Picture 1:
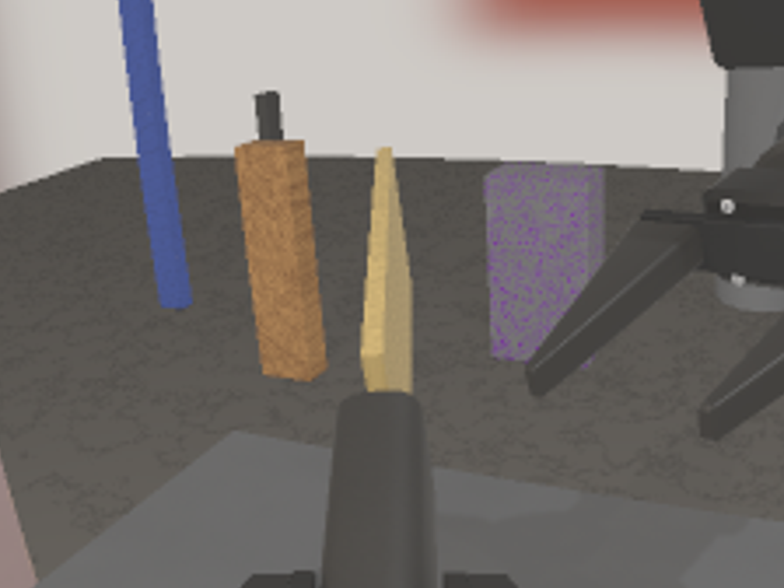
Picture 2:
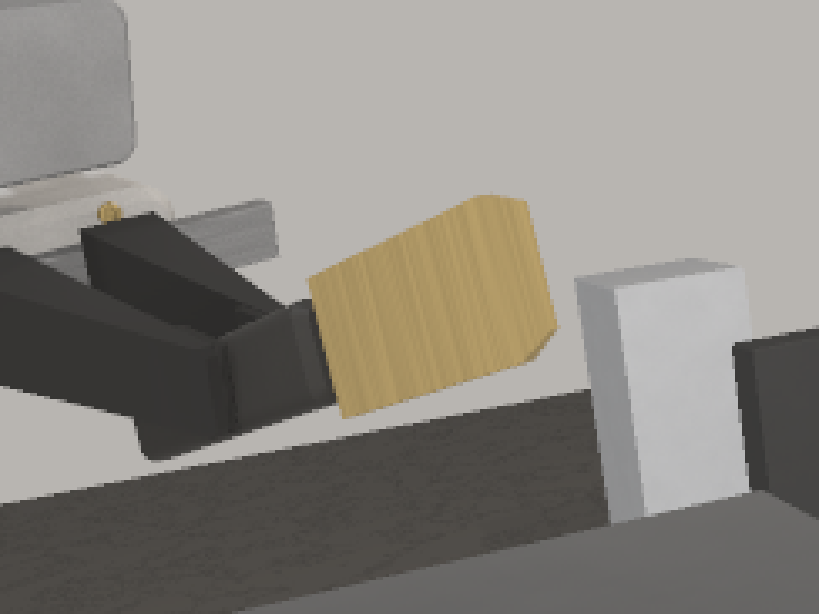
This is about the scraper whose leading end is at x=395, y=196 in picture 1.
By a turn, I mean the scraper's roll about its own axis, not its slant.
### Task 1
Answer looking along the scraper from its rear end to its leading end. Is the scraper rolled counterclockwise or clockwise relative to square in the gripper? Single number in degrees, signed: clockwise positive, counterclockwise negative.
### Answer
-8
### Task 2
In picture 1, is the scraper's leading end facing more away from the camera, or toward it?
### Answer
Away
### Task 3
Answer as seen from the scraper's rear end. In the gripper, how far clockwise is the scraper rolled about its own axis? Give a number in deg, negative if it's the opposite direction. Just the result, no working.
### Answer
-8
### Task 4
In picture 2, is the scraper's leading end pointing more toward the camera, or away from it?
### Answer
Toward
